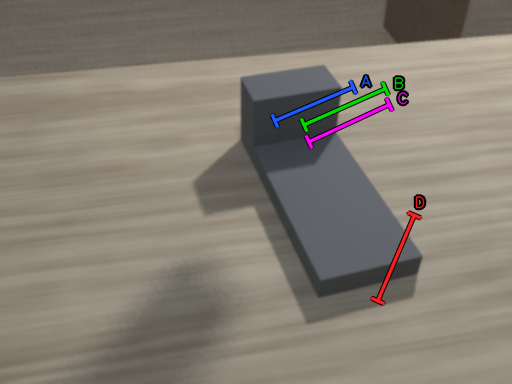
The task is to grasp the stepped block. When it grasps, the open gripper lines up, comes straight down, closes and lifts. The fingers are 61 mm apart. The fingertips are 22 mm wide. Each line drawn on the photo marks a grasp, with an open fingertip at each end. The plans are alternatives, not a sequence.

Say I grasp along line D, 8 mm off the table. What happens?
It slips out as the fingers close.

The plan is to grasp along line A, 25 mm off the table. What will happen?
A finger hits the stepped block on the way in.
